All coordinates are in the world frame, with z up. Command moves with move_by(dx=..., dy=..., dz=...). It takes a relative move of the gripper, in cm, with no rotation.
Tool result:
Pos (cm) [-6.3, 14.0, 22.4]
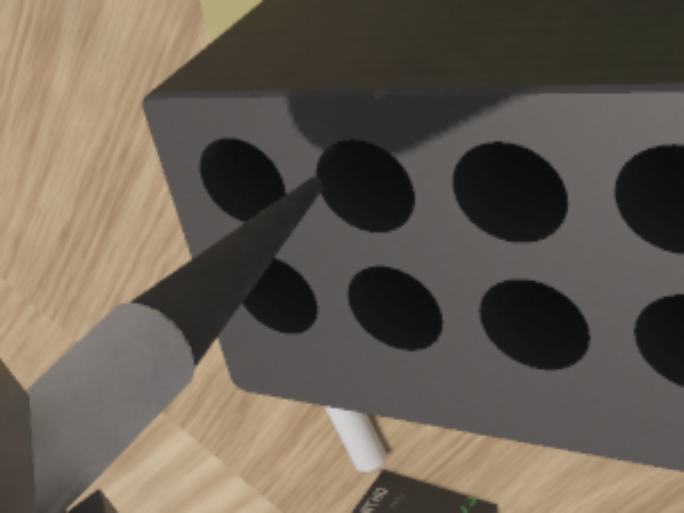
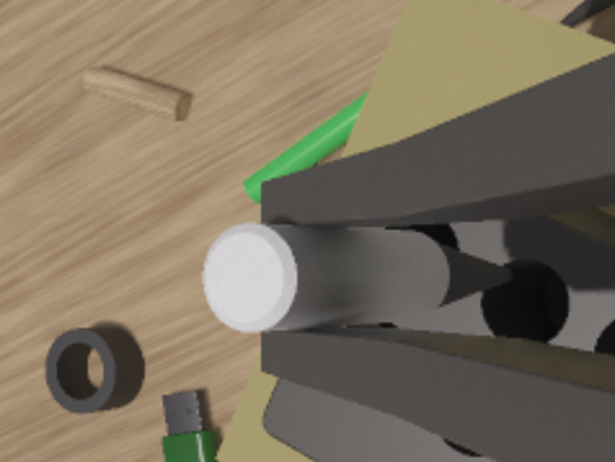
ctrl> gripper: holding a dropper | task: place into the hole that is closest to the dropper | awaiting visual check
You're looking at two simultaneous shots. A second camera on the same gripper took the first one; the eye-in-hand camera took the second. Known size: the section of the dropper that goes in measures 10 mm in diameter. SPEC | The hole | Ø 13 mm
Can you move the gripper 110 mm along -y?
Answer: move_by(dx=0.0, dy=-11.0, dz=0.0)
